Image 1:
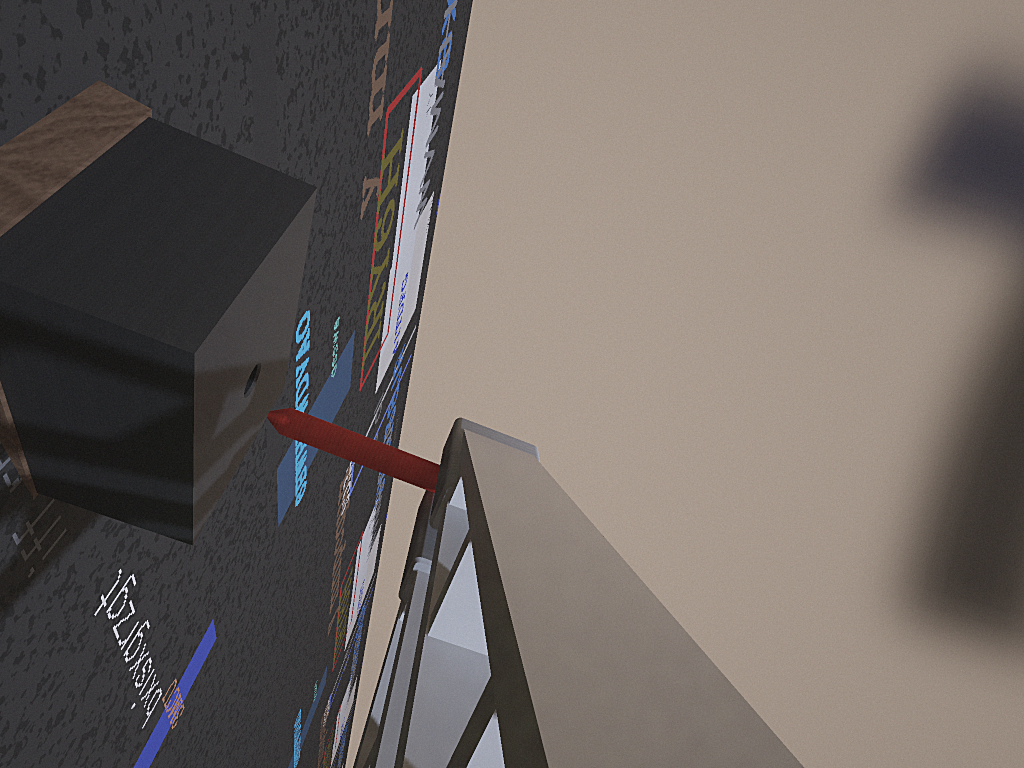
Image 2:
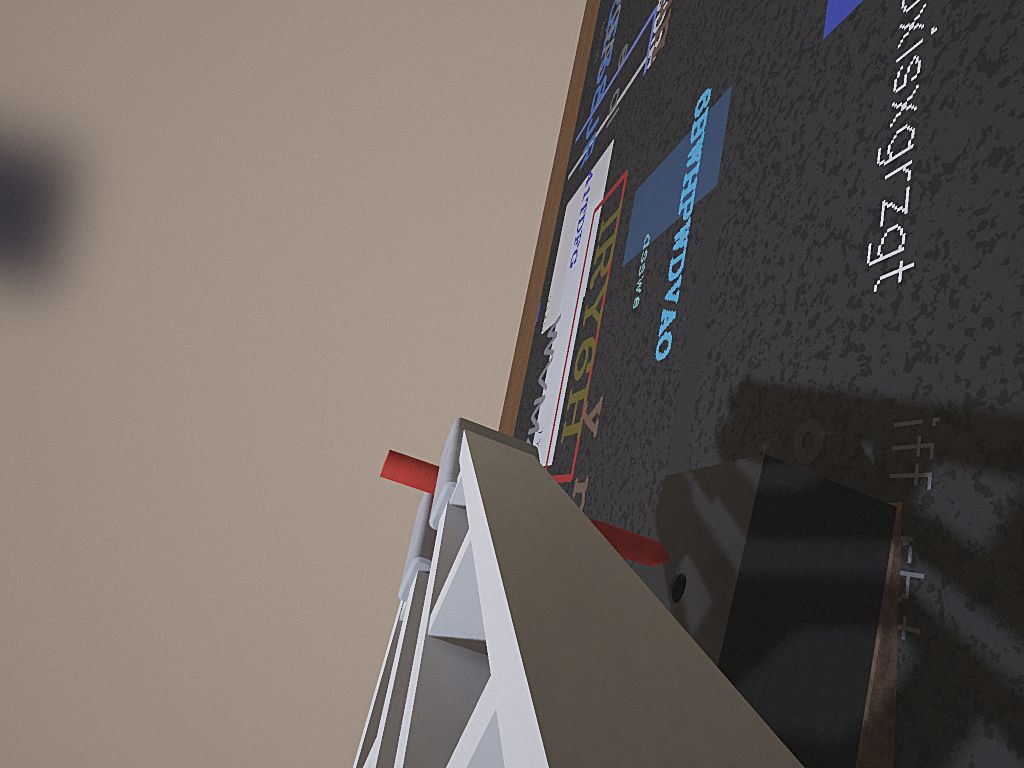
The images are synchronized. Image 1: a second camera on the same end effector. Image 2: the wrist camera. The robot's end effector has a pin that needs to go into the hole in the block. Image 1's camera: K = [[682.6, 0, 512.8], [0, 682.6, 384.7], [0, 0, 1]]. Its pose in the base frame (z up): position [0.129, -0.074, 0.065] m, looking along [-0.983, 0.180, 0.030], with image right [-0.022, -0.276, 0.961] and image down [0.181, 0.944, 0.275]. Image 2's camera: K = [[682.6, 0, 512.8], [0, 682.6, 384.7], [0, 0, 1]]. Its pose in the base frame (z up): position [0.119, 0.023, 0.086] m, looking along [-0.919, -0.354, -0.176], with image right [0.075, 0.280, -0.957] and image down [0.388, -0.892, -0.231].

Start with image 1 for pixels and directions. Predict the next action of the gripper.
Tilt the pin's tail end 2.5° to the far side, pivoting on its leading end. Move the pin 4.2 mm toward the top of the picture and 1.7 mm to the near side. Then guide it straight in.

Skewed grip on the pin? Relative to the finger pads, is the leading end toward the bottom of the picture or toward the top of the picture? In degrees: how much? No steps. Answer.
0.4° down
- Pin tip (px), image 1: [268, 414]
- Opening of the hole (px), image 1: [252, 380]
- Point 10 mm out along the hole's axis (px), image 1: [313, 402]
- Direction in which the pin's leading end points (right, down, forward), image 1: [-0.93, -0.37, -0.09]
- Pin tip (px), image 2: [668, 558]
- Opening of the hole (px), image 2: [677, 587]
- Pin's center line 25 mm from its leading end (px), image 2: [537, 514]
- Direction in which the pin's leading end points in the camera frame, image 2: [0.92, 0.34, 0.18]
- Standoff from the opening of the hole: 4.1 mm
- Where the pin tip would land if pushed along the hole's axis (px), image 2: [688, 566]
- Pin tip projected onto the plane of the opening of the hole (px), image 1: [244, 405]

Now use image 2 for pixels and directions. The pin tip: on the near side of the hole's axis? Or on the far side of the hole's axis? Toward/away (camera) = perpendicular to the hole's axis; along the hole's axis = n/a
Near side

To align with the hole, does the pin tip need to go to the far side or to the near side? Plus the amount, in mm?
2.0 mm to the far side
